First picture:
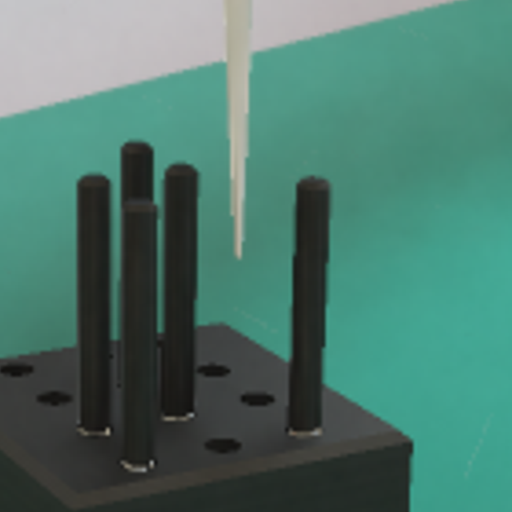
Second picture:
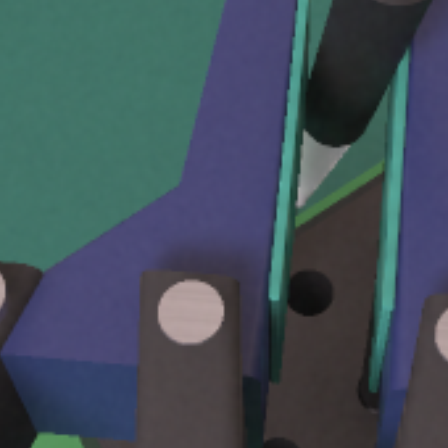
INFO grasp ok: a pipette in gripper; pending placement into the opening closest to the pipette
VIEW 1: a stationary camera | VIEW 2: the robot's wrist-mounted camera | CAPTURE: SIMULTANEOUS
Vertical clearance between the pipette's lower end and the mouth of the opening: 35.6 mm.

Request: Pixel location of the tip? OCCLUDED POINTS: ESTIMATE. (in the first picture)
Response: (238, 258)
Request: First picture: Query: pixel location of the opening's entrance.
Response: (222, 445)
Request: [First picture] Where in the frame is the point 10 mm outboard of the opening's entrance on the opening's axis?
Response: (223, 395)
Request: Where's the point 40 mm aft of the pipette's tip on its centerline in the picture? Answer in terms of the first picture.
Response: (237, 31)
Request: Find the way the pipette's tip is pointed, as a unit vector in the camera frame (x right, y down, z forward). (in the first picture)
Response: [0.00, 0.99, 0.13]
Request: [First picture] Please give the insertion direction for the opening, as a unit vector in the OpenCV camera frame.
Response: [-0.03, 0.92, 0.39]
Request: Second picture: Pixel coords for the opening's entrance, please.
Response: (309, 292)
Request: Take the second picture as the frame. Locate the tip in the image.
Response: (299, 202)
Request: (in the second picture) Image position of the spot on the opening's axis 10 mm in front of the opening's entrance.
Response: (310, 266)
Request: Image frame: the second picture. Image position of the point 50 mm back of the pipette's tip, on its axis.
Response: (333, 117)
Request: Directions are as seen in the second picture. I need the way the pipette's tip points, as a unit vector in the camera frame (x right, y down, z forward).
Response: [-0.06, 0.23, 0.97]
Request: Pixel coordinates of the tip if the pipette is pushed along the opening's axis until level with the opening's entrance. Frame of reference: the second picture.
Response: (296, 306)
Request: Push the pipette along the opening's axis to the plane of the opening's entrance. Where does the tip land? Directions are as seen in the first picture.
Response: (233, 441)
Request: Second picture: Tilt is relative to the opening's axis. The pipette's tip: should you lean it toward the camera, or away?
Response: toward
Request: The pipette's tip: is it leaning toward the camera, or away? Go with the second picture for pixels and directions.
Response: away
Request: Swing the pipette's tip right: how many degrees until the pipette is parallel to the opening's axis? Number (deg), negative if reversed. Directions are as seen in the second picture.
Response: 4
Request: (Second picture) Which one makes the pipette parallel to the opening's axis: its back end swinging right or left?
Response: Left
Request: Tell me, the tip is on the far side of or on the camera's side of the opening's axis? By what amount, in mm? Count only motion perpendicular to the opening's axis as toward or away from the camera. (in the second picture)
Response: Camera's side, 2 mm
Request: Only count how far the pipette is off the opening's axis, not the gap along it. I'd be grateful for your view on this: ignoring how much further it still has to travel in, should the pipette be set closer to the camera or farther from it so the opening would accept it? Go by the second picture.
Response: farther
